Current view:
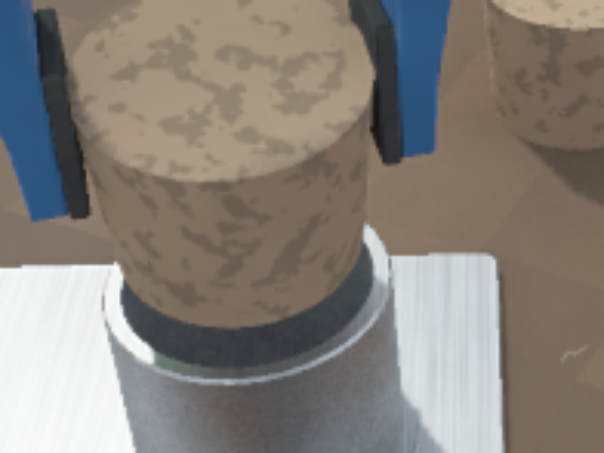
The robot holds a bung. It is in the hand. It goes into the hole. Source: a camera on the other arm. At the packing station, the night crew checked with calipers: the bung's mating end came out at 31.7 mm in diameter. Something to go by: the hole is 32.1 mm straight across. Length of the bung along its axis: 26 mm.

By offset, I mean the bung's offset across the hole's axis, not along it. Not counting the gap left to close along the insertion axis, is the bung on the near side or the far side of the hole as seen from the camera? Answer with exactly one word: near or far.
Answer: near

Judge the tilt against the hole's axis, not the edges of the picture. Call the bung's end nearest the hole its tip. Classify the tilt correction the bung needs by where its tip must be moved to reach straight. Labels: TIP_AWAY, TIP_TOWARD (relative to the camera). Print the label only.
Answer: TIP_TOWARD

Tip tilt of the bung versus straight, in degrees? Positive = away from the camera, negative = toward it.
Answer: +8°
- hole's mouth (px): (248, 279)
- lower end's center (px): (240, 232)
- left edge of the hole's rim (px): (120, 300)
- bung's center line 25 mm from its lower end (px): (223, 81)
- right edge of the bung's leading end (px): (362, 215)
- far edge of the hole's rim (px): (236, 203)
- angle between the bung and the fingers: 11 degrees
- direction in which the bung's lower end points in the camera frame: [-0.07, 0.71, 0.70]
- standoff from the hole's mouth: 9.7 mm
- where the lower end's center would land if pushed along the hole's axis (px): (249, 291)
